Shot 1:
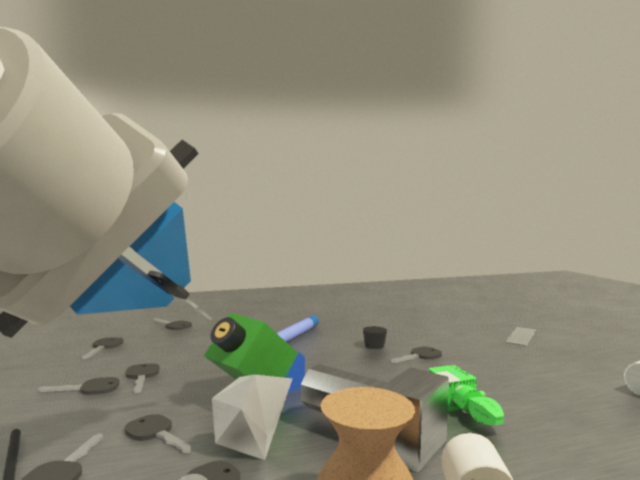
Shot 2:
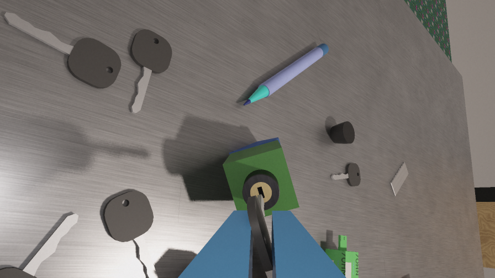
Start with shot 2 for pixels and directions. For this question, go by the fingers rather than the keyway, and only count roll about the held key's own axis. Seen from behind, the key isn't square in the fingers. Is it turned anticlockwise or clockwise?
anticlockwise

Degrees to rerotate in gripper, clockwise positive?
+16°

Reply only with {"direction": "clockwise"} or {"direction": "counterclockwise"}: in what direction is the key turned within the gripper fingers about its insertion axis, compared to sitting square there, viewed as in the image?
{"direction": "counterclockwise"}
